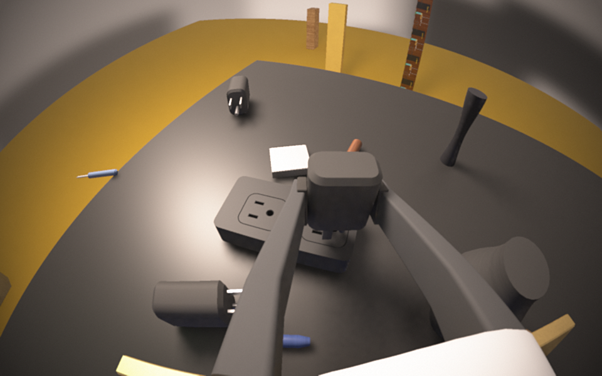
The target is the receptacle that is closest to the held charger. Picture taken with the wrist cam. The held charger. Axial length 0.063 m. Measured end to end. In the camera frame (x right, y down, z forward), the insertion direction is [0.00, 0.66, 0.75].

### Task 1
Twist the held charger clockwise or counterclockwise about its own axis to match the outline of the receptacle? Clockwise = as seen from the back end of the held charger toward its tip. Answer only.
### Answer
Clockwise

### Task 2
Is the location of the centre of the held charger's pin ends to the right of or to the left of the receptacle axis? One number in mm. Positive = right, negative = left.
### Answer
5.2

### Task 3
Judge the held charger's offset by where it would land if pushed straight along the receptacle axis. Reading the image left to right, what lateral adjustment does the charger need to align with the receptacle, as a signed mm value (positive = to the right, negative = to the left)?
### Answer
-5.2 mm

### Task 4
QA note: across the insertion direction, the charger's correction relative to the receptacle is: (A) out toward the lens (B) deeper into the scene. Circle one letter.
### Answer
B

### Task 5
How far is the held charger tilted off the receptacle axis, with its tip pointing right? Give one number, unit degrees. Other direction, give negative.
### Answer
0.2

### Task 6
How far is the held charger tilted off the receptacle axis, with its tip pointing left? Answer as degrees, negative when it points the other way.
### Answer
-0.2

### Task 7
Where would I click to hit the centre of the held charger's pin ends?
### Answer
[333, 230]

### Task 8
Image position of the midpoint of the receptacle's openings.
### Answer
[326, 226]

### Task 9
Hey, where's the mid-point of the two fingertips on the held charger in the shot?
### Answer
[338, 194]

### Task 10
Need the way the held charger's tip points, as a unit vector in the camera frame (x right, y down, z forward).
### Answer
[0.00, 0.65, 0.76]

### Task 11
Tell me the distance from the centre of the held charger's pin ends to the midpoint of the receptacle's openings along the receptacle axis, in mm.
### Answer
2.5 mm

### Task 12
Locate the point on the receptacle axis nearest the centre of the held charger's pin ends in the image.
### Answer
[326, 224]

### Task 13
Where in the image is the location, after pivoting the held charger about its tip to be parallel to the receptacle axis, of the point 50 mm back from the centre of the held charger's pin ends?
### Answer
[343, 181]

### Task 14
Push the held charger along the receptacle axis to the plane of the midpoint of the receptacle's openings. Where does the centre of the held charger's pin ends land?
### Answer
[332, 232]
